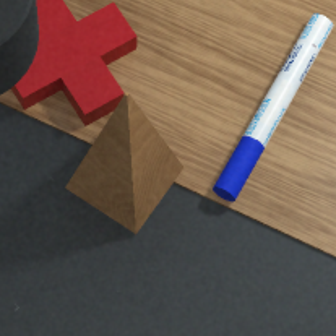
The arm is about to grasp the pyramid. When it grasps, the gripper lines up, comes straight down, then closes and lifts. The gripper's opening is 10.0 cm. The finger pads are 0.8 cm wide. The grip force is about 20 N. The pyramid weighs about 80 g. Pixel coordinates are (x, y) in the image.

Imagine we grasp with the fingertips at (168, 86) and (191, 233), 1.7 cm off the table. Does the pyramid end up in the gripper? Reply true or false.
false
